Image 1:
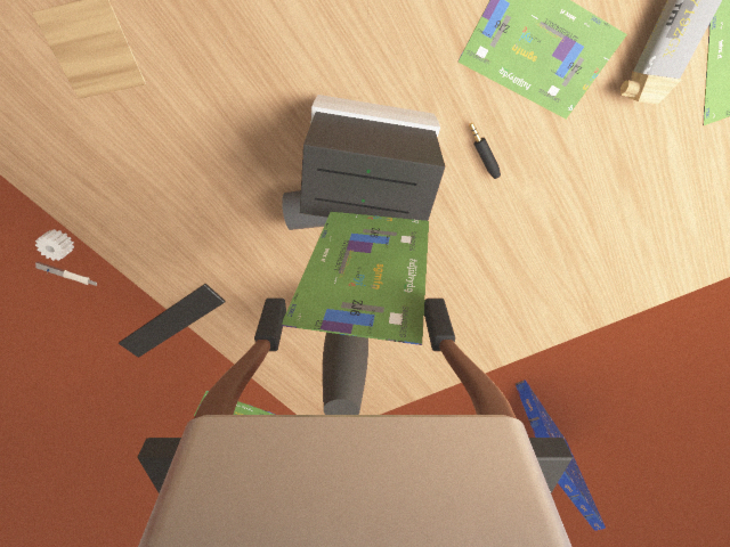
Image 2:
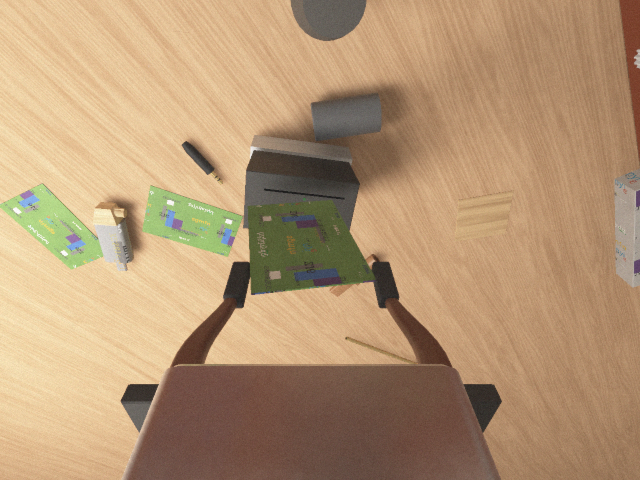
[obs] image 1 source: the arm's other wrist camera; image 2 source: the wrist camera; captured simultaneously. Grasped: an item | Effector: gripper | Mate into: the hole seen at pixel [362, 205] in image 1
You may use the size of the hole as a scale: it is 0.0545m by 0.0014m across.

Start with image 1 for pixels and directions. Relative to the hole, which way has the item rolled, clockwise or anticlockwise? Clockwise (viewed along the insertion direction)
Anticlockwise
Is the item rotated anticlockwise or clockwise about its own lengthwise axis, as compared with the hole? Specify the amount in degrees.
8 degrees anticlockwise
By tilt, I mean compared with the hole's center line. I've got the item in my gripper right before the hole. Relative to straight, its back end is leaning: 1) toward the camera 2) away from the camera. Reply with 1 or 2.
1
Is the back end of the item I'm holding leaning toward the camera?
Yes.
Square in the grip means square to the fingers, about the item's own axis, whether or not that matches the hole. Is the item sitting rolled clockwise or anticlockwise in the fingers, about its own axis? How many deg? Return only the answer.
0 degrees
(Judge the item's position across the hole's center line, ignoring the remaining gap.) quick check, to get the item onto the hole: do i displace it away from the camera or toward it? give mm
away from the camera, 1.1 mm
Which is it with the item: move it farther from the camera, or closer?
Move it farther from the camera, 1.1 mm.
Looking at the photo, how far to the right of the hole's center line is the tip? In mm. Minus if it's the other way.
9.6
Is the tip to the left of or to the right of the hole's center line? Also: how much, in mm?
9.6 mm right
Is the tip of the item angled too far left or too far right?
Too far right
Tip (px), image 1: (379, 216)
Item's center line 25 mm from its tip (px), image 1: (372, 242)
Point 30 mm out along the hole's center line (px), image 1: (360, 236)
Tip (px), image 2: (290, 203)
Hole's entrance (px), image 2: (305, 194)
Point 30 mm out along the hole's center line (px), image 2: (306, 213)
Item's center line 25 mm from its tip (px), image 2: (295, 221)
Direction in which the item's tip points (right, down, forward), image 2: [-0.17, -0.50, 0.85]
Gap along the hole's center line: 12.5 mm
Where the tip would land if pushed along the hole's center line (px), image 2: (290, 195)
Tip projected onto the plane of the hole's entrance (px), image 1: (379, 204)
